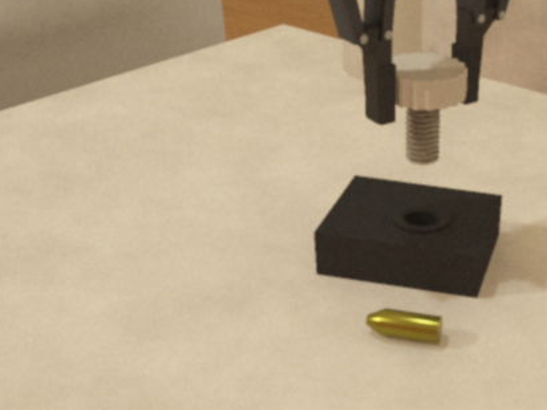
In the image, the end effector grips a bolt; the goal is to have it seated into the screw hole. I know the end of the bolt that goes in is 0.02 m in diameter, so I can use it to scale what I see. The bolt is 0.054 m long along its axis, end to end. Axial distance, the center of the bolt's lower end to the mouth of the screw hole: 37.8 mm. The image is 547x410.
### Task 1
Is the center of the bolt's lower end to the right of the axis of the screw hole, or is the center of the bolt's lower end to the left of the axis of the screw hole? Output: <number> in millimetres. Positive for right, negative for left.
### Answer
-0.1

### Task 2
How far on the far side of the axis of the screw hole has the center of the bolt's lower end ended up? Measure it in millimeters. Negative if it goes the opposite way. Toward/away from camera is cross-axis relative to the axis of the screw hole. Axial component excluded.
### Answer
0.1

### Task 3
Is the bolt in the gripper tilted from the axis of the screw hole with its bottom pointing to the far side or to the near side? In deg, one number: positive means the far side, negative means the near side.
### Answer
0.2

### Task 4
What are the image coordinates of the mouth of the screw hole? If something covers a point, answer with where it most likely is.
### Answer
(421, 216)

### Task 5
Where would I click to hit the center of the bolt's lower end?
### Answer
(422, 158)

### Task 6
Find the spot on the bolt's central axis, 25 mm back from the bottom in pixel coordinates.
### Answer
(422, 117)

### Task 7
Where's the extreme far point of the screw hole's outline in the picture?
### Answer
(421, 208)

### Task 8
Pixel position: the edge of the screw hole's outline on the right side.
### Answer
(438, 216)

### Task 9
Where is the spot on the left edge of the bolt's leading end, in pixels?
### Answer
(406, 158)

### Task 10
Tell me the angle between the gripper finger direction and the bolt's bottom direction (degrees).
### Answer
0.5

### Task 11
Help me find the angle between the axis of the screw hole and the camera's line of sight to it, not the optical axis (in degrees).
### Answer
62.4

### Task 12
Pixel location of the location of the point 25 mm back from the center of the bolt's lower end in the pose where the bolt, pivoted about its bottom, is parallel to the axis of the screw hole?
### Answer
(423, 117)

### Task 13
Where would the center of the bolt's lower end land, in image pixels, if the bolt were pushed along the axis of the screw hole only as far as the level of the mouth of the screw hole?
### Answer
(421, 216)
